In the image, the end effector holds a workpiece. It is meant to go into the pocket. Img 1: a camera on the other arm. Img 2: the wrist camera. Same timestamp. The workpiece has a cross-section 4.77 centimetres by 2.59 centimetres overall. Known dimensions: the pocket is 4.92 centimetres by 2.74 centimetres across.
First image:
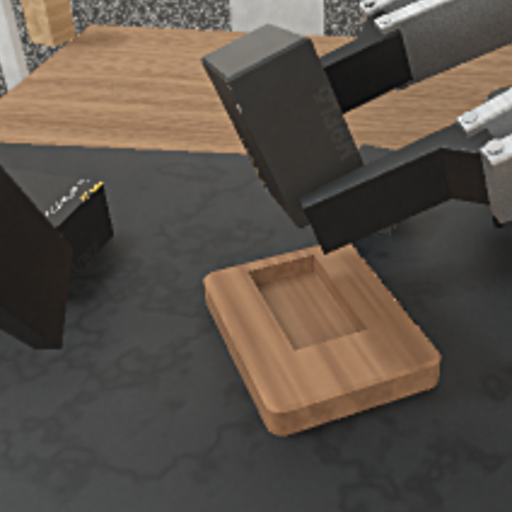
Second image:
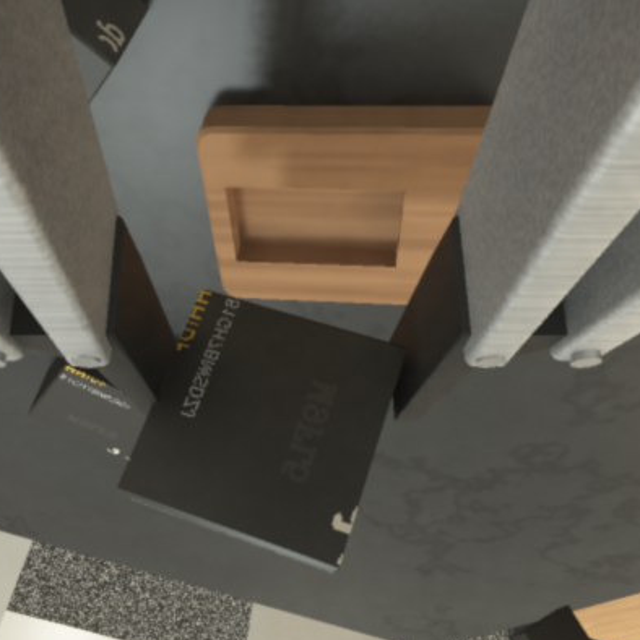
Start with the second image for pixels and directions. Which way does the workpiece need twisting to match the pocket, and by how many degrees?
Counterclockwise, 3°
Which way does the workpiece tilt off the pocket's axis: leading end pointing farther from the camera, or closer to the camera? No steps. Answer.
Closer
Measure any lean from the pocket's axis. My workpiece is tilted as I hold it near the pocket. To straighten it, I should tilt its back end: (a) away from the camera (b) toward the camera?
b
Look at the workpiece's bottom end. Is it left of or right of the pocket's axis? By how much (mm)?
Right, 1.3 mm
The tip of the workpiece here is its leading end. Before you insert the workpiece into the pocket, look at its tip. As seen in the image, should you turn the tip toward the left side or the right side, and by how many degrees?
The left side, 11 degrees
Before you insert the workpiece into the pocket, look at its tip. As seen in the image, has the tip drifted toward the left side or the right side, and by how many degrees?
The right side, 11 degrees
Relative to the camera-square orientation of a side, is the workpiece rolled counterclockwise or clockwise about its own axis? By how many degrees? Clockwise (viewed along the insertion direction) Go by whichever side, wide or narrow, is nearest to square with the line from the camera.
Counterclockwise, 10°
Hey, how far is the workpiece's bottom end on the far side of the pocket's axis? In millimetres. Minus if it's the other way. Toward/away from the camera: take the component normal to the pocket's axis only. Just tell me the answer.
-4.5
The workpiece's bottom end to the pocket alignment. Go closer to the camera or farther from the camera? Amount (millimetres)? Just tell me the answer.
Farther, 4.5 mm
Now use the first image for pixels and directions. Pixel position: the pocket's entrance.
(304, 298)
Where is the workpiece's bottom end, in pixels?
(315, 188)
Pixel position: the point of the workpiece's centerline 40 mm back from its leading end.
(262, 75)
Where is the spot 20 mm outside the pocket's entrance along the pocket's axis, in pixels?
(303, 253)
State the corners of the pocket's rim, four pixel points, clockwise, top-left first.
(247, 271), (313, 254), (368, 329), (294, 350)
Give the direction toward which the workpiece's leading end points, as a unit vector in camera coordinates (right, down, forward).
[0.39, 0.79, 0.48]
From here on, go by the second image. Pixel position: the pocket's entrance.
(314, 228)
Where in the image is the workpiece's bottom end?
(304, 337)
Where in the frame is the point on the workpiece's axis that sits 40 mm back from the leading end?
(246, 496)
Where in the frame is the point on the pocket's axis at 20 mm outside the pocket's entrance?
(307, 276)
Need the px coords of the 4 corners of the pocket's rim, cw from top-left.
(224, 187), (405, 190), (396, 267), (236, 261)
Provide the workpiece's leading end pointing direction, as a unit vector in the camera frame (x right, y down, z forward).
[0.33, -0.90, 0.27]
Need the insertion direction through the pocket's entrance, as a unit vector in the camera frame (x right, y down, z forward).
[0.13, -0.79, 0.60]
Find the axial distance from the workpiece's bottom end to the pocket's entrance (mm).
45.6 mm
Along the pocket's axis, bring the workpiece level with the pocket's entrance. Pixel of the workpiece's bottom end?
(320, 217)
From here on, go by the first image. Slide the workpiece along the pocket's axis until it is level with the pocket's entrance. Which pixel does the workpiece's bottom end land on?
(317, 298)
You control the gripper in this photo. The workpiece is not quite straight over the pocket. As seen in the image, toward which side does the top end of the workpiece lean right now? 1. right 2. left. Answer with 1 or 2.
2
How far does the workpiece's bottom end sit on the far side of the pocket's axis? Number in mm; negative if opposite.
-0.2
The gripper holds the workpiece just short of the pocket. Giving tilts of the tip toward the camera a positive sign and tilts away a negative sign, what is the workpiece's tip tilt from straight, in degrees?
+7°
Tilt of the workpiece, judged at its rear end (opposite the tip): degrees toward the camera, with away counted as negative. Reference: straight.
-7°
